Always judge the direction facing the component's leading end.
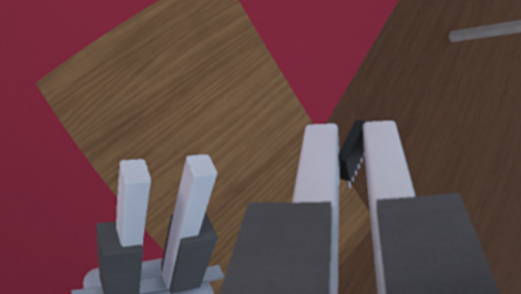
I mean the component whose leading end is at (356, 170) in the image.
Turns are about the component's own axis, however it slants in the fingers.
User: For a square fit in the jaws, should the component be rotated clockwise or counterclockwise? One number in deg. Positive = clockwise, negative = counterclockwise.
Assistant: +23
